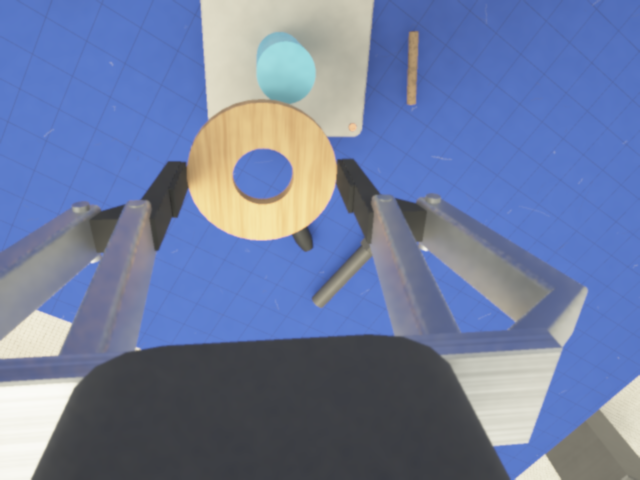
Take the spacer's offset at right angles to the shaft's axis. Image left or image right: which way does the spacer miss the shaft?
Image left
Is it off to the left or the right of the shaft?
left
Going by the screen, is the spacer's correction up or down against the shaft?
The correction is up on the screen.
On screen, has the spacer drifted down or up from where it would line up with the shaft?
Down
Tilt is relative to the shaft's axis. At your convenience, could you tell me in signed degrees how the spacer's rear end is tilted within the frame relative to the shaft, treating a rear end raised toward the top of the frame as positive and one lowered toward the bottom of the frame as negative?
-5°
